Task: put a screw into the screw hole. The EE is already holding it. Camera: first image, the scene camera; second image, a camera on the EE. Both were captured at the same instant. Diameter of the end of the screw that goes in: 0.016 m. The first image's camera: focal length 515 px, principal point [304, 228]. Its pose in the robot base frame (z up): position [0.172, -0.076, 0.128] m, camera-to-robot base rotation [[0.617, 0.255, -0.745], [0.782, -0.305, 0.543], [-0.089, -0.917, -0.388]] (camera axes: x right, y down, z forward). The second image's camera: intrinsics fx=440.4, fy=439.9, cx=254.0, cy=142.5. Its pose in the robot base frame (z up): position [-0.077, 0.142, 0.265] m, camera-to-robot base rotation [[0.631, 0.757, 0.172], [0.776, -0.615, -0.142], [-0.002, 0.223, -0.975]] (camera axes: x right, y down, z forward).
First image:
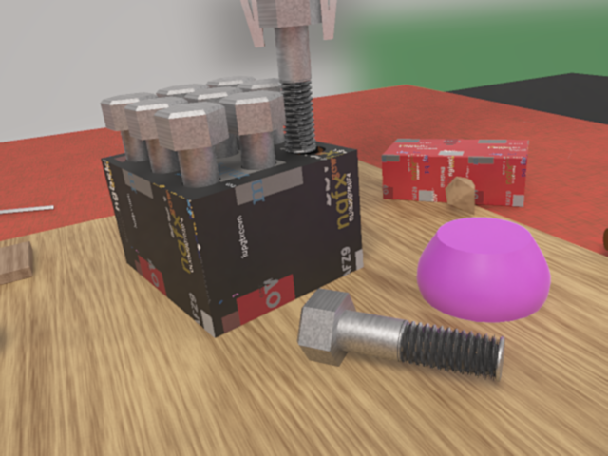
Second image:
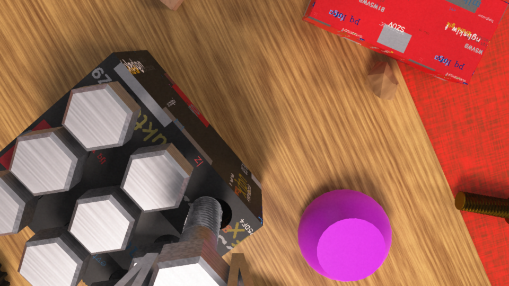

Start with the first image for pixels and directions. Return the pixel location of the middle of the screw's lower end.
[300, 149]
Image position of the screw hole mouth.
[309, 150]
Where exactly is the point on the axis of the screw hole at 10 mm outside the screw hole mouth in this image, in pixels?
[307, 130]
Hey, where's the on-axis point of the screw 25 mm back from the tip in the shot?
[296, 98]
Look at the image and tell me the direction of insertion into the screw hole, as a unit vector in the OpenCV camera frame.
[0.09, 0.92, 0.39]
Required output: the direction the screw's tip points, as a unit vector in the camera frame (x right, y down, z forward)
[0.07, 0.91, 0.40]
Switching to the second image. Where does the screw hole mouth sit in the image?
[215, 214]
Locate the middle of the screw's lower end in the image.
[206, 210]
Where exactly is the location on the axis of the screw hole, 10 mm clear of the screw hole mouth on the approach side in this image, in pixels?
[213, 222]
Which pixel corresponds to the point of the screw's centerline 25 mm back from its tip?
[200, 233]
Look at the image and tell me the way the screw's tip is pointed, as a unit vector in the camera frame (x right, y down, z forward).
[-0.01, -0.24, 0.97]
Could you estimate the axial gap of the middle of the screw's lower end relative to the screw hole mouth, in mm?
0
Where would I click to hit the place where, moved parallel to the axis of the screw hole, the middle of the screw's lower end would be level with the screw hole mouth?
[206, 210]
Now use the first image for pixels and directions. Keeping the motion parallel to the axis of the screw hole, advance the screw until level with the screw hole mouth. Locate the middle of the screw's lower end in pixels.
[300, 150]
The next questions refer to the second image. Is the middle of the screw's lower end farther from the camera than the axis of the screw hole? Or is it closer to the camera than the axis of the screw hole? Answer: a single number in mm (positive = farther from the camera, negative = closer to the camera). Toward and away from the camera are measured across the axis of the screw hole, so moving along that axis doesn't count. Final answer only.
-1
